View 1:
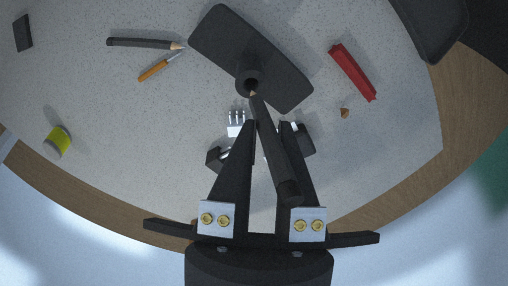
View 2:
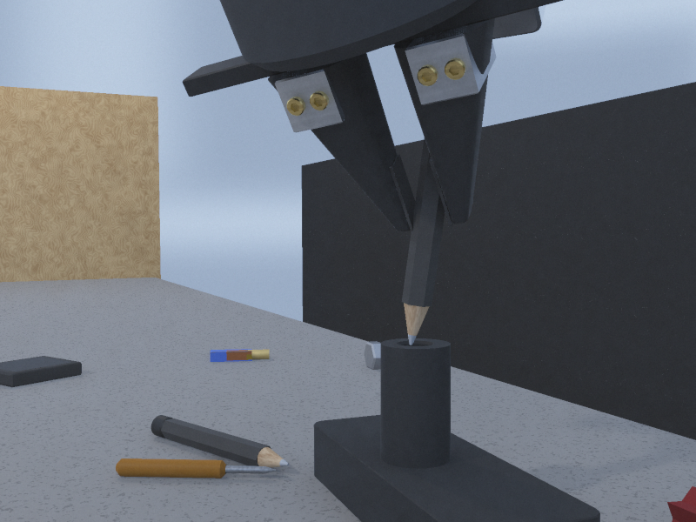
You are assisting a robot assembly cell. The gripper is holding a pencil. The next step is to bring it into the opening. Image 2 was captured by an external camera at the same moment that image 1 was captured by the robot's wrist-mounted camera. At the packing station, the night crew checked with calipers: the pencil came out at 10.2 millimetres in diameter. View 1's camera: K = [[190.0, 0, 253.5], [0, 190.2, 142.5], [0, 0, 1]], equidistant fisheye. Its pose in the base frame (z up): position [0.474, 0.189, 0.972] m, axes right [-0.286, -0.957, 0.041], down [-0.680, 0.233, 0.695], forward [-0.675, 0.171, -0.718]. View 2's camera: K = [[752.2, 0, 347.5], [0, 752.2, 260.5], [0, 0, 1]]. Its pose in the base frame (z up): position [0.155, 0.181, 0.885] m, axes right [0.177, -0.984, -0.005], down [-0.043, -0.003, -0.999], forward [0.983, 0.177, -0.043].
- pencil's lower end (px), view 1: [251, 90]
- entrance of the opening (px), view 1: [251, 84]
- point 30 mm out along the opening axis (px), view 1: [252, 107]
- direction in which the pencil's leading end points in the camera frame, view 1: [-0.19, -0.68, 0.71]
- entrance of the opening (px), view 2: [415, 343]
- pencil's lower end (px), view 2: [410, 344]
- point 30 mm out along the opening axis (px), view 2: [415, 256]
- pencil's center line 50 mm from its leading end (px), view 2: [431, 198]
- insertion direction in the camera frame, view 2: [0.00, 1.00, 0.04]
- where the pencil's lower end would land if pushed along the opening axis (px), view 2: [410, 345]
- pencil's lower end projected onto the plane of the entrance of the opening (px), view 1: [251, 90]

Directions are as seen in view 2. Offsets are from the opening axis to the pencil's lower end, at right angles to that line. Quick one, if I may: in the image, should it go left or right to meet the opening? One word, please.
right

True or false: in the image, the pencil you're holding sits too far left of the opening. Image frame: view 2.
True

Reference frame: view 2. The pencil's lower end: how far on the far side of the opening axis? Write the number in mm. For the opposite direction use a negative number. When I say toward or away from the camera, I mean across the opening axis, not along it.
-4.5

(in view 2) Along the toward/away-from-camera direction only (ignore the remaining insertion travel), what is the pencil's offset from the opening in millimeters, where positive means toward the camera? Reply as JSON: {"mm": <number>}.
{"mm": 4.5}

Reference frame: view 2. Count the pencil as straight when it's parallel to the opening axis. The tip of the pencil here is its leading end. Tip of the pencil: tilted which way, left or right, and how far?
8° to the left

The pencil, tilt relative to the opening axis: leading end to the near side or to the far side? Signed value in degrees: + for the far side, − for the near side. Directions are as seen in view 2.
3

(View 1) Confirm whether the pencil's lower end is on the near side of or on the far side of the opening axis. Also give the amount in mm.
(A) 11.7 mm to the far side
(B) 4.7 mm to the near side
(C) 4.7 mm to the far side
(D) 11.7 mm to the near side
C

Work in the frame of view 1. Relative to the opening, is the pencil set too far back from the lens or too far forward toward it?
Too far back from the lens, 4.7 mm.
